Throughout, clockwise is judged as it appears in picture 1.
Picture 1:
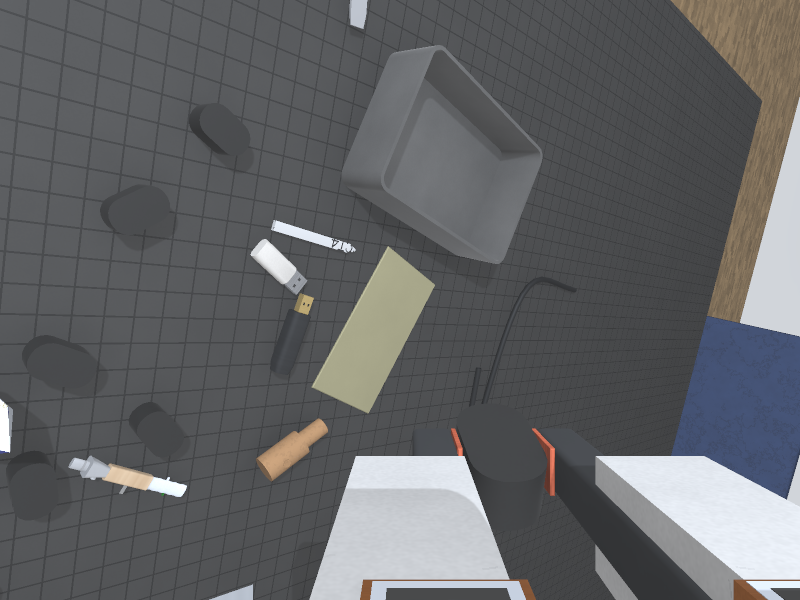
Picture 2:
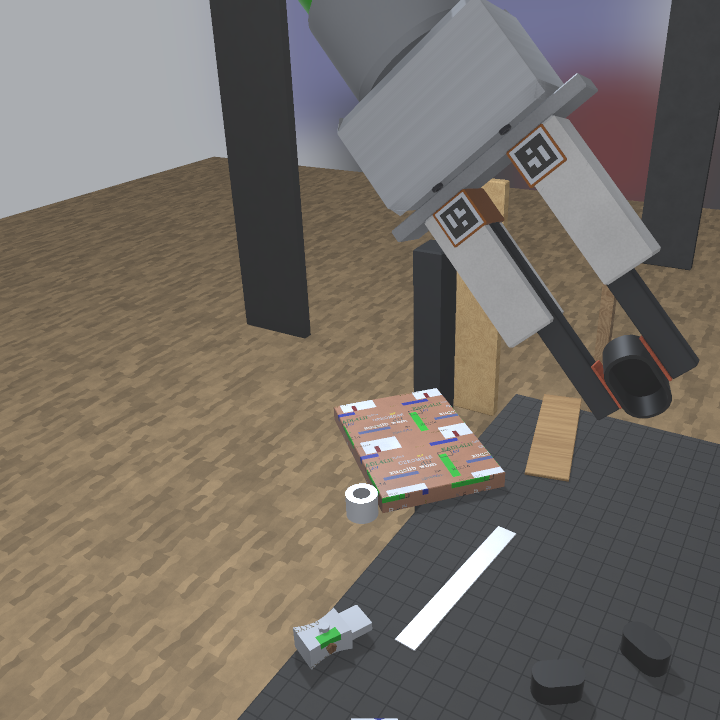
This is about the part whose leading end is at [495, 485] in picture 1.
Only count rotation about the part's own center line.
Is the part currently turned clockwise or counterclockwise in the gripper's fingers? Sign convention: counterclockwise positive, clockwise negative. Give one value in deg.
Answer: 8
